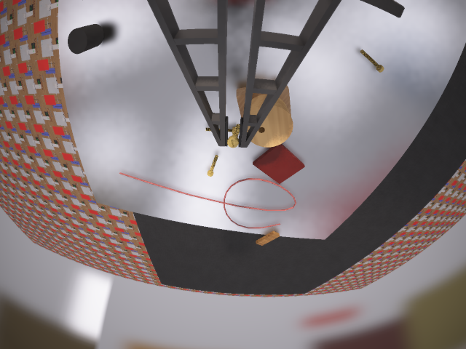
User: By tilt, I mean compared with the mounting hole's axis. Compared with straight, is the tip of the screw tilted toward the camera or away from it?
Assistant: The tip is tilted 10° away from the camera.
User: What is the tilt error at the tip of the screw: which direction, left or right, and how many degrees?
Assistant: Right, 6°
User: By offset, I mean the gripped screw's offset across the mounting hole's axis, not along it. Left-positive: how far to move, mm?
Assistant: -18 mm
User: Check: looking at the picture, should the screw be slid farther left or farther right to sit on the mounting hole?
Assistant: Farther right
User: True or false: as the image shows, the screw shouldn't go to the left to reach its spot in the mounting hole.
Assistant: True
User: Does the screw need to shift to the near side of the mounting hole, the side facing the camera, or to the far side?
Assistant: far
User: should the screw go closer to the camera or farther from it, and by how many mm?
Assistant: farther from the camera, 6 mm
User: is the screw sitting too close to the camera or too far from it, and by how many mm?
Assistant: too close to the camera, 6 mm
